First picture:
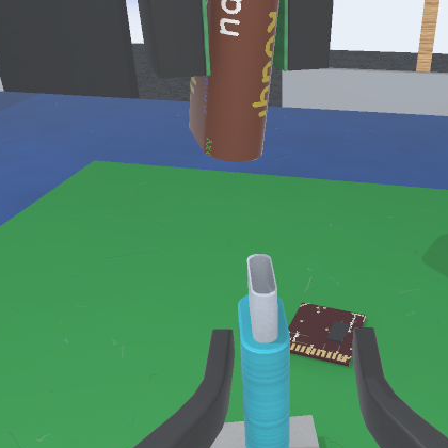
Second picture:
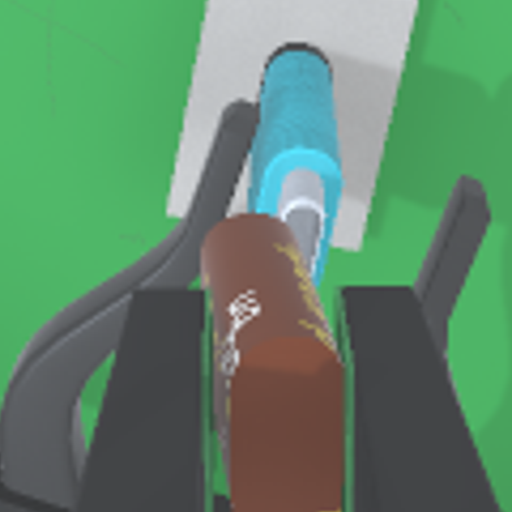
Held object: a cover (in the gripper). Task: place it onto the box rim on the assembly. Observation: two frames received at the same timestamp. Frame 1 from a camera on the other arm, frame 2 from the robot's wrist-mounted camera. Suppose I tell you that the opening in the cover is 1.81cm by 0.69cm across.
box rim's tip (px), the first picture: [261, 273]
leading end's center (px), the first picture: [223, 140]
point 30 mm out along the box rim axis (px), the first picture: [257, 129]
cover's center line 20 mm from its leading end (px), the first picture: [232, 22]
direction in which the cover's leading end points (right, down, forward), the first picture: [-0.12, 0.85, 0.51]
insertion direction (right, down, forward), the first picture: [0.01, 0.85, 0.53]
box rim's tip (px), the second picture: [294, 261]
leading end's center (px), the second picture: [250, 306]
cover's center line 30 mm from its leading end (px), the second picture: [287, 441]
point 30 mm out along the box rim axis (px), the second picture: [297, 364]
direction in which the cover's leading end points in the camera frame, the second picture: [-0.12, -0.41, 0.91]
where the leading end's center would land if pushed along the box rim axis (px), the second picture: [253, 219]
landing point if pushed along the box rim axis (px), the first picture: [231, 264]

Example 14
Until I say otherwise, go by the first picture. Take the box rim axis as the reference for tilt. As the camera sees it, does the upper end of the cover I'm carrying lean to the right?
Yes

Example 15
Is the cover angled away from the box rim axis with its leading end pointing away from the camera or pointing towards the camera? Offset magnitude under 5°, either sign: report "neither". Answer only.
neither

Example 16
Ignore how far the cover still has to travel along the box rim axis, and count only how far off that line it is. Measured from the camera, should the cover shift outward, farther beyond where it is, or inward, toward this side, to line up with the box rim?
Inward

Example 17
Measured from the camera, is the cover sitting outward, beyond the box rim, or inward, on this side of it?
Outward

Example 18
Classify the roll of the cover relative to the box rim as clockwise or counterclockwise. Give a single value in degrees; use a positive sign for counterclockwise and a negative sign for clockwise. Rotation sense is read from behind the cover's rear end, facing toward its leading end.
11.9

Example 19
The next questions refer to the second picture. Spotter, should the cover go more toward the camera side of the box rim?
No

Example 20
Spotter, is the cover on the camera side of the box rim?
Yes
